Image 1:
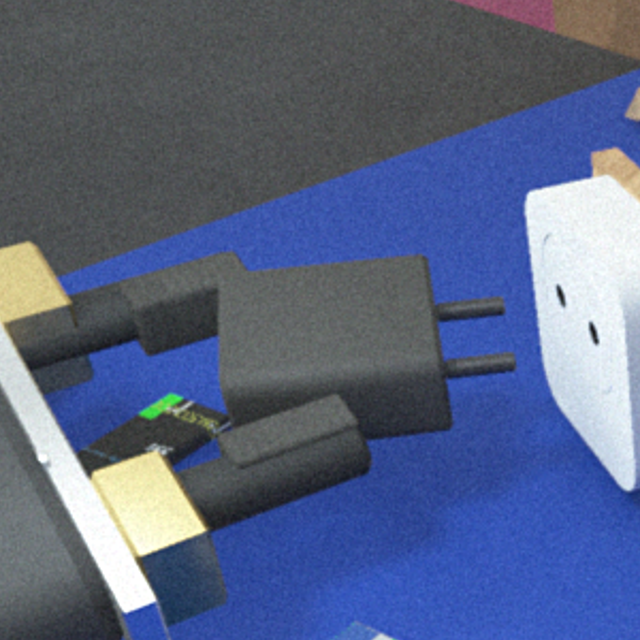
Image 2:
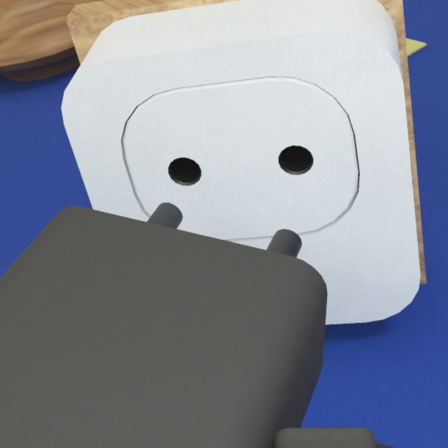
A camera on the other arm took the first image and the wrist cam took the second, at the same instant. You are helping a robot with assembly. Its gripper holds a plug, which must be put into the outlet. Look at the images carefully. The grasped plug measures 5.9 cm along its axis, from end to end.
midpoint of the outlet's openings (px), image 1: [577, 314]
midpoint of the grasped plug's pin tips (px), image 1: [510, 332]
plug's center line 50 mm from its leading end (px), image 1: [273, 359]
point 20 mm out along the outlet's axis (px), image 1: [492, 336]
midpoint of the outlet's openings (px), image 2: [239, 166]
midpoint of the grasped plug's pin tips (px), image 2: [228, 225]
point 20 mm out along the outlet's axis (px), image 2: [224, 239]
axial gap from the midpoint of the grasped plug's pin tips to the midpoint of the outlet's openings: 16.0 mm
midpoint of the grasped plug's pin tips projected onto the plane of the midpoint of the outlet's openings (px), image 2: [239, 167]
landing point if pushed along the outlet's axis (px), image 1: [577, 315]
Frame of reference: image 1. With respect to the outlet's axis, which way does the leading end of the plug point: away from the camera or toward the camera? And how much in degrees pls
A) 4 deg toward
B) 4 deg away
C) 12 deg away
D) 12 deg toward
D
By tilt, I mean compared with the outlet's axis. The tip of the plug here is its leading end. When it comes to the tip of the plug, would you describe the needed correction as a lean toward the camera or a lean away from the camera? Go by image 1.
Away
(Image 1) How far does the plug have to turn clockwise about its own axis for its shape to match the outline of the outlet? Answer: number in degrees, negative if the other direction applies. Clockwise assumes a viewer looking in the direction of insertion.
-11
